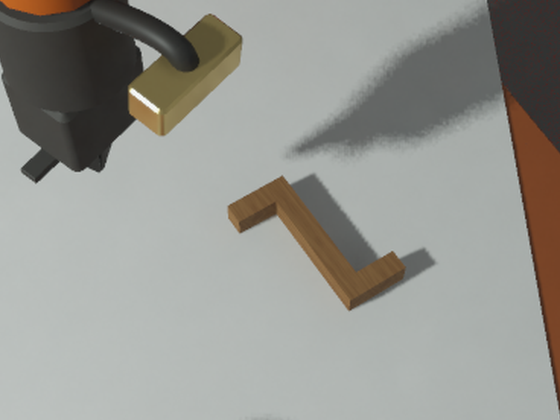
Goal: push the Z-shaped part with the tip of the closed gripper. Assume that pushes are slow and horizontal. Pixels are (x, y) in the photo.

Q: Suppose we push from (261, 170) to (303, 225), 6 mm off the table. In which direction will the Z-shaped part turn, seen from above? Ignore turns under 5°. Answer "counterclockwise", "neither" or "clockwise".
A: neither

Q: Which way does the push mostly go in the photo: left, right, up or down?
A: down
